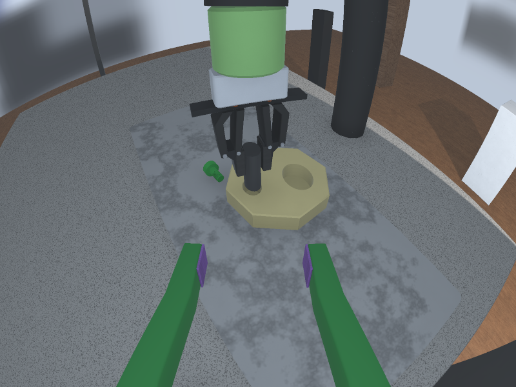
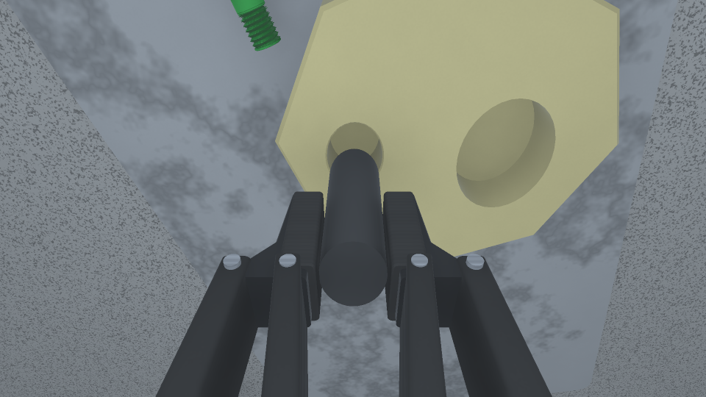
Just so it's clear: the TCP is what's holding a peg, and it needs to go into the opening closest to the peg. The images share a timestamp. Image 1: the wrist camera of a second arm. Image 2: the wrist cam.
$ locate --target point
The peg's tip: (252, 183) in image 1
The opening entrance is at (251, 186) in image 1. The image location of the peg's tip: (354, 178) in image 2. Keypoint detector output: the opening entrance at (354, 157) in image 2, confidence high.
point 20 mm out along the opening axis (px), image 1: (251, 175)
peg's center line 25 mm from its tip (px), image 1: (251, 168)
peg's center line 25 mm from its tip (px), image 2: (353, 215)
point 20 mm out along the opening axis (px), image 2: (354, 182)
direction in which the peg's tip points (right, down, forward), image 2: [0.01, -0.59, 0.81]
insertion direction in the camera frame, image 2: [0.00, -0.59, 0.81]
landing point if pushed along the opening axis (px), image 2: (354, 166)
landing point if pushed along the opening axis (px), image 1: (252, 188)
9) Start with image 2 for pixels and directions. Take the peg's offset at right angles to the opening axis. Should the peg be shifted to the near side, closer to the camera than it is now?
Yes
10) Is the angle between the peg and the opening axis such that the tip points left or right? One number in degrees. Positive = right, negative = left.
1
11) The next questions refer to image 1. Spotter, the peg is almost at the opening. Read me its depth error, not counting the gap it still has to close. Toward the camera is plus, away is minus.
+5 mm
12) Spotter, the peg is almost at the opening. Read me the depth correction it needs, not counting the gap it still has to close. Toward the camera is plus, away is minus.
-5 mm
